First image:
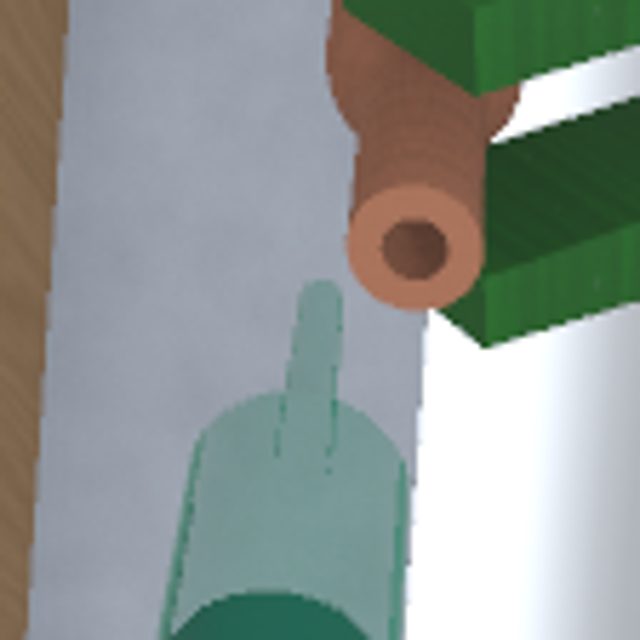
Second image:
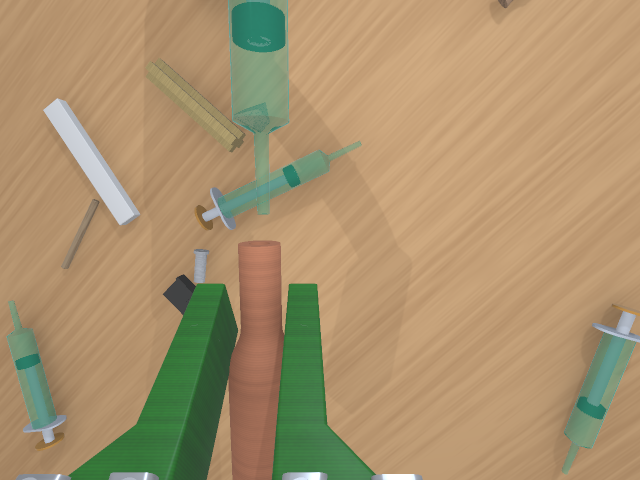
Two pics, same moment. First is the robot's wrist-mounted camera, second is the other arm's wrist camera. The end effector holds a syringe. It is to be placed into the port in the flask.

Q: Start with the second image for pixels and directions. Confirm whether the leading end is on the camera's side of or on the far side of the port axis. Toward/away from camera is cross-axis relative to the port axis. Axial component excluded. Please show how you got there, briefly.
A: The second image: leading end at (263, 214), port at (259, 243)
The first image: leading end at (322, 298), port at (414, 250)
Let g be the gap along the axis, d the offset away from the second image's camera, and s the offset to the right in the second image
s ≈ 1.2 mm
In the second image it looks 8.1 mm out along the axis: 0.99 g + 0.15 d = 8.1
In the first image it looks -6.9 mm across the axis (right is positive): -0.96 d - 0.28 s = -6.9
Solving: g = 7.1 mm, d = 6.8 mm
Final answer: Far side
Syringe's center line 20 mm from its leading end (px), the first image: (304, 446)
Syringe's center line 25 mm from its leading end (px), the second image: (261, 120)
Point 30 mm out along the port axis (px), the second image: (256, 123)
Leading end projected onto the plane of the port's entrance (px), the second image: (264, 239)
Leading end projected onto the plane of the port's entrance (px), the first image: (327, 251)

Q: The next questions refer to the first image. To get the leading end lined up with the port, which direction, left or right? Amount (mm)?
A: 6.9 mm right

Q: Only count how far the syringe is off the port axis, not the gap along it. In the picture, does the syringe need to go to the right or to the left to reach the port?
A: It needs to go to the right.

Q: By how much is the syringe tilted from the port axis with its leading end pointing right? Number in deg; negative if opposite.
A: 0
